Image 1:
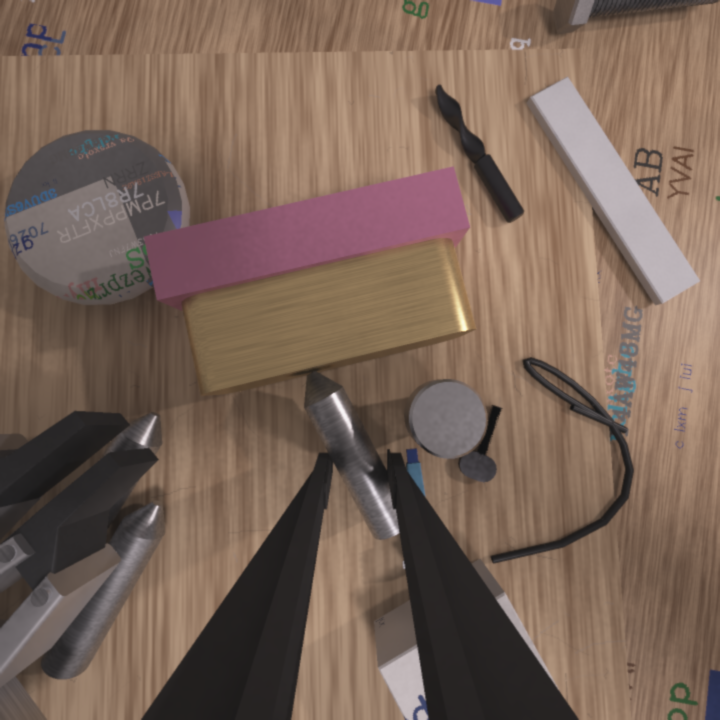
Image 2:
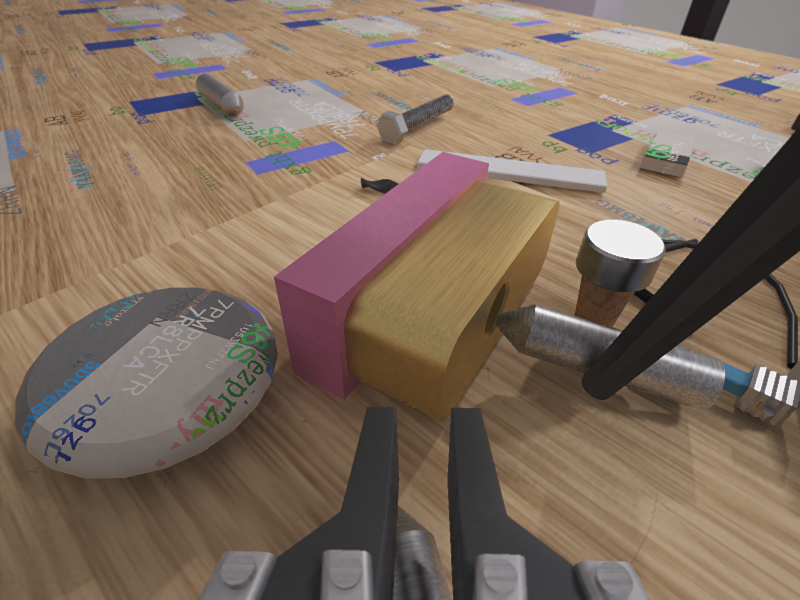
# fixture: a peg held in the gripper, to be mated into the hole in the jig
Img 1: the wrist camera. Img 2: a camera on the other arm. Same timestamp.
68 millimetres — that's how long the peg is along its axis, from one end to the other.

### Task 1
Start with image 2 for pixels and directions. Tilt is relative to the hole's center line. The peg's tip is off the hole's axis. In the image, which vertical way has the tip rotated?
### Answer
Down
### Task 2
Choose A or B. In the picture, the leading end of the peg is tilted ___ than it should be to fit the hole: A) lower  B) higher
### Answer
A
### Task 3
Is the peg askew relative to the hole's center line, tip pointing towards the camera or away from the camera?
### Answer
Towards
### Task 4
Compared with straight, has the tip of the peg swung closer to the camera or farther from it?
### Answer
closer
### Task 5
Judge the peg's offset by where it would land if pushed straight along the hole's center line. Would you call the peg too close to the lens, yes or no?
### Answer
No
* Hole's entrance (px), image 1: [311, 370]
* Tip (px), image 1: [311, 373]
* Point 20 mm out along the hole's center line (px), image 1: [323, 423]
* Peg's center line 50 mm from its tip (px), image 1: [370, 485]
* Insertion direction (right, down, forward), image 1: [-0.24, -0.97, 0.07]
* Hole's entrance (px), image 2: [497, 309]
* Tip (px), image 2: [497, 319]
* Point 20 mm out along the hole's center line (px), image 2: [557, 332]
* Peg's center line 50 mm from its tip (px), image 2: [650, 366]
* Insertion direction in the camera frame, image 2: [-0.86, -0.35, 0.38]
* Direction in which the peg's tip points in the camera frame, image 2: [-0.95, -0.29, 0.13]
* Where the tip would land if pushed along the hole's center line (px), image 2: [495, 318]
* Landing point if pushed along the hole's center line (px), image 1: [310, 371]
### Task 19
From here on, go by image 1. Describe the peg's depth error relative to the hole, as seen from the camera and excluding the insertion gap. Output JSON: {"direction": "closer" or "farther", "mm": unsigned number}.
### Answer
{"direction": "farther", "mm": 3.6}
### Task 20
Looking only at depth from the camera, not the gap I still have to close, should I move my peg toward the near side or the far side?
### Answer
Toward the near side.
